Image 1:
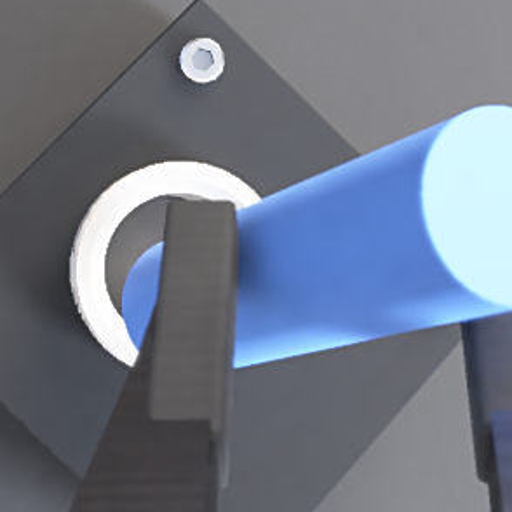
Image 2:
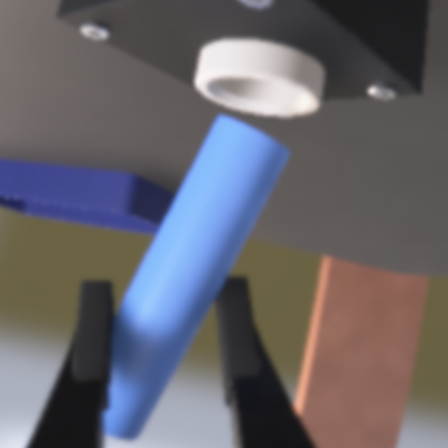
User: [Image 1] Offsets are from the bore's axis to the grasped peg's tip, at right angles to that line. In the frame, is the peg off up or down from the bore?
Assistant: down
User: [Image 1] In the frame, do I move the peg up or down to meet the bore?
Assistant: up
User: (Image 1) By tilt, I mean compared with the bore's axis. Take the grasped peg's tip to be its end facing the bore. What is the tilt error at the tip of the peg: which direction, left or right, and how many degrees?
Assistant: Left, 16°
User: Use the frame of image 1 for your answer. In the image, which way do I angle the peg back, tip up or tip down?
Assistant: Tip up
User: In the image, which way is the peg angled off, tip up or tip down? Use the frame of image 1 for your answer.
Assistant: Tip down
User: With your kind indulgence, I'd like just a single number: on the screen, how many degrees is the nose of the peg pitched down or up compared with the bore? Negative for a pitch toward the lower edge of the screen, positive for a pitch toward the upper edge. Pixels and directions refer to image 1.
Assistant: -10°
